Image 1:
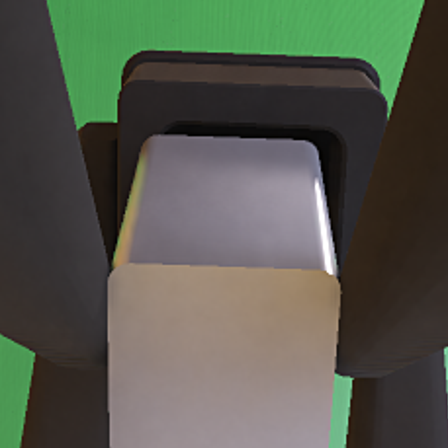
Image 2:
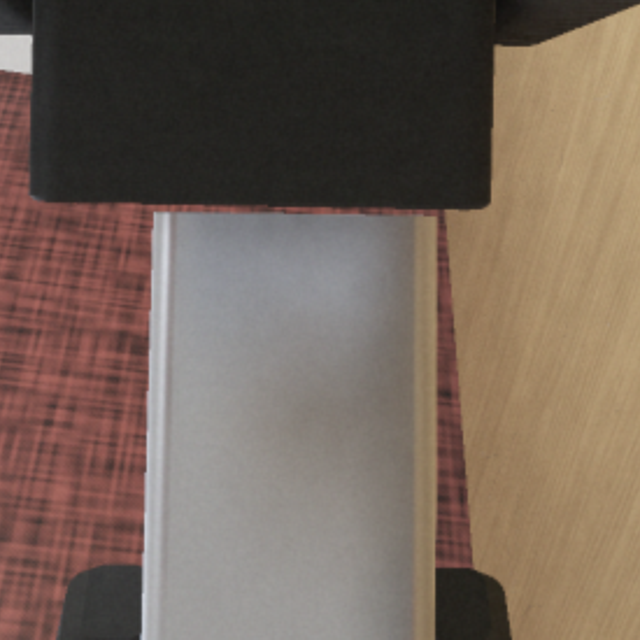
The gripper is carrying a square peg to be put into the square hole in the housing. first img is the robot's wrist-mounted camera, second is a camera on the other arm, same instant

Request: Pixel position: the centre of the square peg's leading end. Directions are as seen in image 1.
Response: (227, 221)

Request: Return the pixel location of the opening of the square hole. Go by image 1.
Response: (248, 217)

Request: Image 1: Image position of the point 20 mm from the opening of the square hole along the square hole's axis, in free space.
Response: (250, 256)

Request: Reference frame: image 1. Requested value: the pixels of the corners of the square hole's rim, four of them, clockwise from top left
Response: (160, 124), (344, 130), (333, 306), (157, 300)

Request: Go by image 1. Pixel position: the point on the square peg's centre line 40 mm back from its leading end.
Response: (221, 363)

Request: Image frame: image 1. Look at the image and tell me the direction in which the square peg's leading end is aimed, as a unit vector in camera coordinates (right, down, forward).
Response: [0.00, -0.45, 0.89]

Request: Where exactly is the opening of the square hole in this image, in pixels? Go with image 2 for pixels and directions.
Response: (261, 180)

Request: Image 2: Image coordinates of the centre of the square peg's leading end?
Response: (293, 214)

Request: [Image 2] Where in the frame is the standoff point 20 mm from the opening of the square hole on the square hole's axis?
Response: (255, 420)

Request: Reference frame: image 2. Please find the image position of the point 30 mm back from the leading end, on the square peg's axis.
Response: (287, 588)

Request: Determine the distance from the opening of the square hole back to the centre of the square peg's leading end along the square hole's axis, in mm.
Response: 2.7 mm

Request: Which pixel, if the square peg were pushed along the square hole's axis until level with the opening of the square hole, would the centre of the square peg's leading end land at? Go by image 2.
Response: (293, 181)

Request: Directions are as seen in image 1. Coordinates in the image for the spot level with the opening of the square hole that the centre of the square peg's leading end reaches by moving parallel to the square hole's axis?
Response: (227, 216)

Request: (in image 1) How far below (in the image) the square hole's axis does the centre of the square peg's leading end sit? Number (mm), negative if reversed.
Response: -0.1

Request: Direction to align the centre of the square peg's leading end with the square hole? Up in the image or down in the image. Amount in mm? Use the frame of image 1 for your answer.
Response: down, 0.1 mm

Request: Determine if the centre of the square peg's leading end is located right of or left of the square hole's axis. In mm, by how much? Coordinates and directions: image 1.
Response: left, 2.7 mm

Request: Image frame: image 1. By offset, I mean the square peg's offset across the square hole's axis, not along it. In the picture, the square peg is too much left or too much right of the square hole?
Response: Too much left

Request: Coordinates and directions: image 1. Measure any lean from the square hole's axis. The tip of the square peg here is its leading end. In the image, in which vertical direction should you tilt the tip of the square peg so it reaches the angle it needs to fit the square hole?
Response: Down

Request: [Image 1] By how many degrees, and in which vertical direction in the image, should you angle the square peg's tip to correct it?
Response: 7° down

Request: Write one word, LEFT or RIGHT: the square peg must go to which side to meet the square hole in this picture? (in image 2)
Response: LEFT

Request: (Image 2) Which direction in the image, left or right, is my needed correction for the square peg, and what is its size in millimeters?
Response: Left, 2.7 mm
